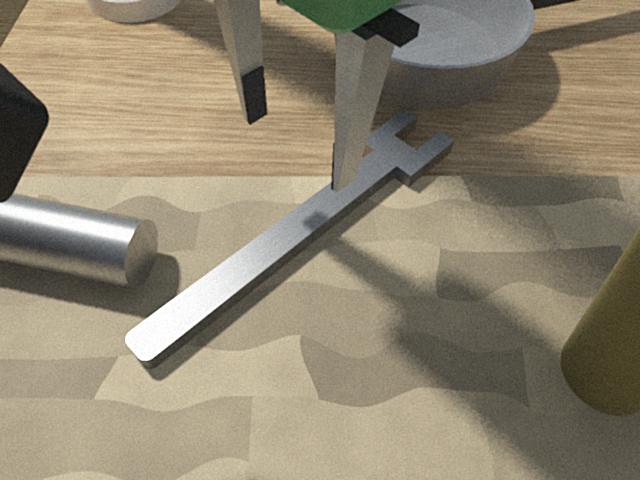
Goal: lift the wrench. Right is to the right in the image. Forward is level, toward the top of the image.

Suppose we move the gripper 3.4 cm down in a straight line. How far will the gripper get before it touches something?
All the way
